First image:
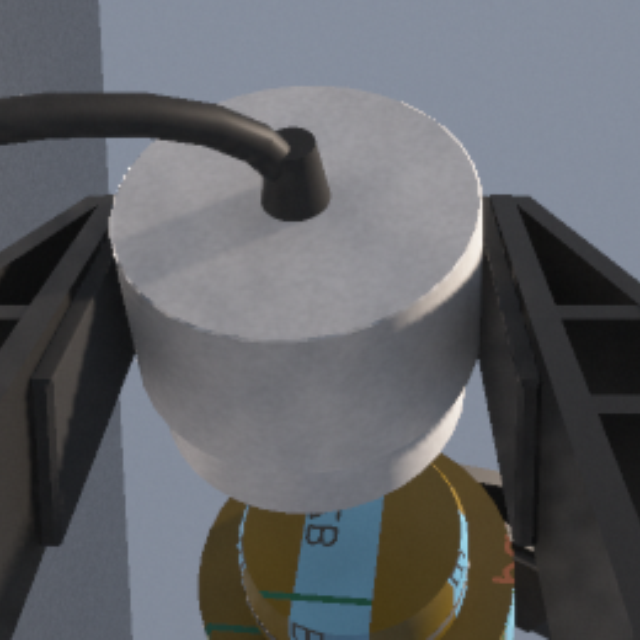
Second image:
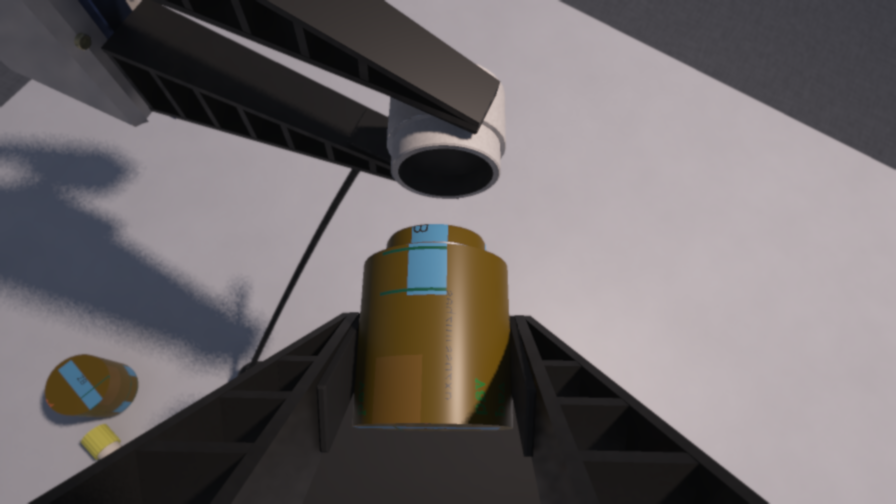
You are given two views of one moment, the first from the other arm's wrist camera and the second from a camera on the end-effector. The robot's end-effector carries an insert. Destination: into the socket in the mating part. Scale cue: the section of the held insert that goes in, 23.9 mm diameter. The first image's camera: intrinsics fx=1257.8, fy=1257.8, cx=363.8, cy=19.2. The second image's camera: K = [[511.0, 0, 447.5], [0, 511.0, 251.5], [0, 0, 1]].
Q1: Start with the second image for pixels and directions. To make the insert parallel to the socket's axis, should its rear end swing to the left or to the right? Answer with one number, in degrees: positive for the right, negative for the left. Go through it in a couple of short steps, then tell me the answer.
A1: Tip at [436, 243]
30 mm back along its center line: [433, 369]
If it were straight, that would be at [432, 369]
The difference has a component of 1.5 px to the right
At about 4.55 px/mm, that's 1.5 / 4.55 = 0.3 mm
Its rear end leans asin(0.3 / 30) = 1° that way, so its tip points to the left
Final answer: -1
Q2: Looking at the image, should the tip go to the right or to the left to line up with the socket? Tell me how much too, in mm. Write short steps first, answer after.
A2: Tip at [436, 243], socket at [445, 174]
Gap along the axis ≈ 20.5 mm
Pushed straight in, it lands at [438, 169]
Its miss has a component of 7.0 px to the left
Scale that way ≈ 3.88 px/mm
Offset = 7.0 / 3.88 = 1.8 mm
Final answer: 1.8 mm right
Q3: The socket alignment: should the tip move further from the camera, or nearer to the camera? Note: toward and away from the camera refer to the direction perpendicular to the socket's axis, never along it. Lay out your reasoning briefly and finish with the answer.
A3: The second image: tip at [436, 243], socket at [445, 174]
The first image: tip at [351, 528], socket at [315, 383]
Let g be the gap along the axis, d the offset away from the second image's camera, and s the offset to the right in the second image
s ≈ -1.8 mm
In the second image it looks 16.5 mm out along the axis: 0.87 g + 0.5 d = 16.5
In the first image it looks 2.2 mm across the axis (right is positive): -0.98 d + 0.18 s = 2.2
Solving: g = 20.4 mm, d = -2.6 mm
Final answer: further
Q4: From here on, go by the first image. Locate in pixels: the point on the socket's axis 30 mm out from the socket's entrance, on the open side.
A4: [334, 564]
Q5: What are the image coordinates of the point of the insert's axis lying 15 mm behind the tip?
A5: [360, 607]
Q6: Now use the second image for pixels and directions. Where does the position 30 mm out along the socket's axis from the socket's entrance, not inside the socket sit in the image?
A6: [442, 284]
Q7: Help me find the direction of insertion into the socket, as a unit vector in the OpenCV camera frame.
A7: [0.02, -0.93, 0.36]
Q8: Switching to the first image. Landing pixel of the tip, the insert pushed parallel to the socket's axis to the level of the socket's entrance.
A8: [340, 399]
